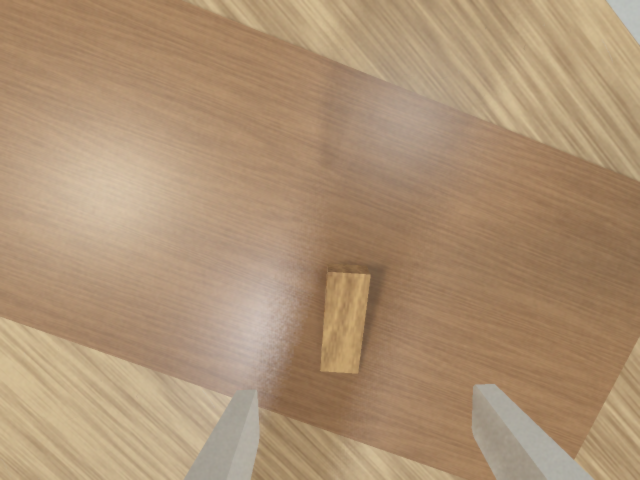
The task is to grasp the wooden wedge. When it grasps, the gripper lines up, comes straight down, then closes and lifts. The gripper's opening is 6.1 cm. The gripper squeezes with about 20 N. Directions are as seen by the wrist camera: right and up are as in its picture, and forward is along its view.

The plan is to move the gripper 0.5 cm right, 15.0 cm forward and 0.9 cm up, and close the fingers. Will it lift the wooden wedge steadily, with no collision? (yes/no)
yes
